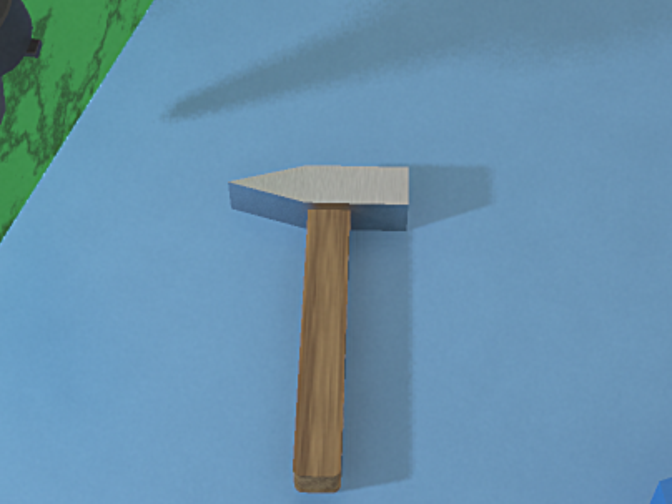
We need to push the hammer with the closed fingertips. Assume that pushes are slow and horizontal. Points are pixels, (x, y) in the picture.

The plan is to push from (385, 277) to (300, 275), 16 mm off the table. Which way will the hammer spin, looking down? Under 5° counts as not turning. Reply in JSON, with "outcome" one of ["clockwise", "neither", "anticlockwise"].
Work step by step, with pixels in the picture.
In the picture, it goes mostly left.
The center of mass is at (334, 210).
The push's line passes below the center of mass.
Pushing left, below the center of mass, turns it clockwise.
Answer: {"outcome": "clockwise"}
